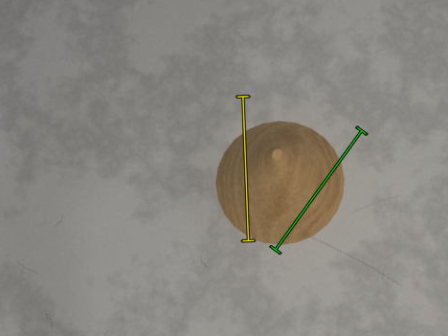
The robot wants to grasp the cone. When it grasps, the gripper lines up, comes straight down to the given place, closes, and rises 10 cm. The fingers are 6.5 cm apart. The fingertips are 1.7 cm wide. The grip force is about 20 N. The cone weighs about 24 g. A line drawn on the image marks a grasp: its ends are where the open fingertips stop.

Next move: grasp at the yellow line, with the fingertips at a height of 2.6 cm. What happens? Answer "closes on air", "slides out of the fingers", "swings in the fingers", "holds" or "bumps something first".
slides out of the fingers
